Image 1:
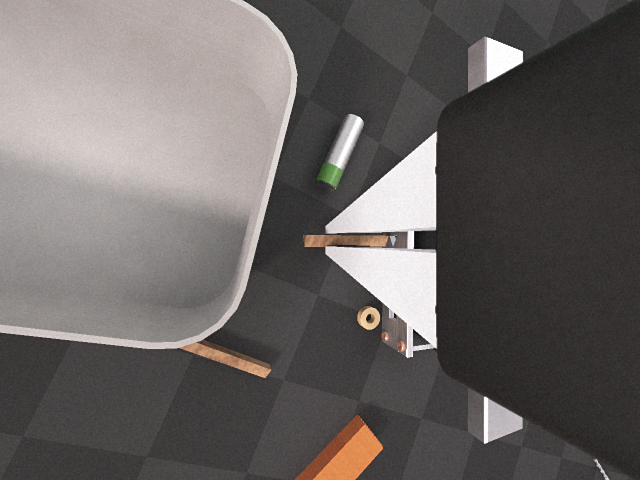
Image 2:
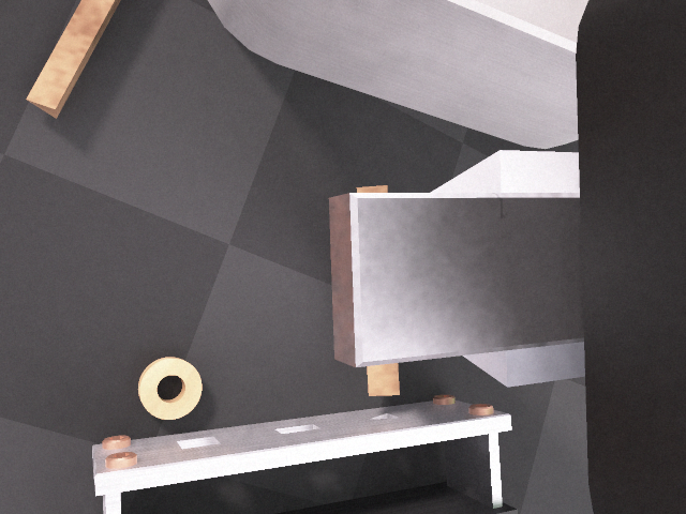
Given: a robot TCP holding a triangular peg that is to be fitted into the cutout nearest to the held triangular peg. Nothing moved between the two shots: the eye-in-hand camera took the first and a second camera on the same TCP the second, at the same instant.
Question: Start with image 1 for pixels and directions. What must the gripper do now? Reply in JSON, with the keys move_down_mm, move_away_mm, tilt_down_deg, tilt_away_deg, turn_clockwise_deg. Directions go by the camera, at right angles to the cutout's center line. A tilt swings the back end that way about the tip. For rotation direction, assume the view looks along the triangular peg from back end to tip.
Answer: {"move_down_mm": 0.0, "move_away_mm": 0.0, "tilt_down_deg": 0, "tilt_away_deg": 0, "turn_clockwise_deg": 0}
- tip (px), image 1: [385, 239]
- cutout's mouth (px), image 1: [393, 239]
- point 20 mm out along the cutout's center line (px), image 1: [367, 239]
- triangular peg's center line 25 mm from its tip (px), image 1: [351, 239]
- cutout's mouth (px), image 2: [385, 416]
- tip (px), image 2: [384, 394]
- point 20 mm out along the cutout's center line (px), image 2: [382, 343]
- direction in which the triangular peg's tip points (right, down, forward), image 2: [0.06, 1.00, -0.05]
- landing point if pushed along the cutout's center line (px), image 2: [386, 416]
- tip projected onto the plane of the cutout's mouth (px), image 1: [393, 239]
